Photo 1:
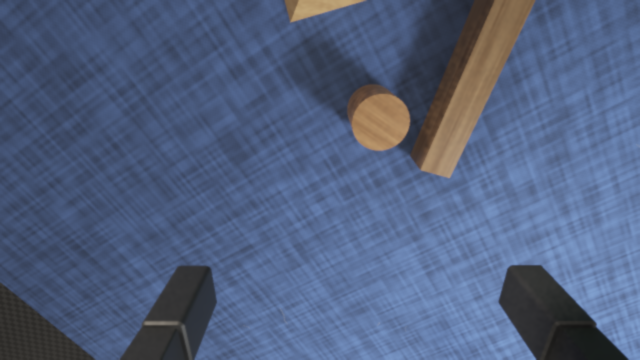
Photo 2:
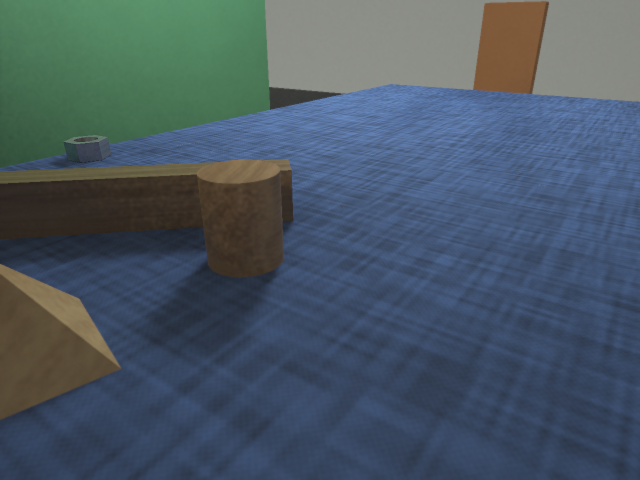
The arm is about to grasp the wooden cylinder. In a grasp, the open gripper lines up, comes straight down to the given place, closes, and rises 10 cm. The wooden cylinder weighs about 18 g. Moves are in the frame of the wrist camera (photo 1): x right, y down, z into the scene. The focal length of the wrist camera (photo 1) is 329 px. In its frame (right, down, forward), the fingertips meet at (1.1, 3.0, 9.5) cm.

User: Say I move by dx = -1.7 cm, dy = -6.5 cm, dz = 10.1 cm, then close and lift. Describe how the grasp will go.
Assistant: A finger hits the wooden cylinder on the way in.
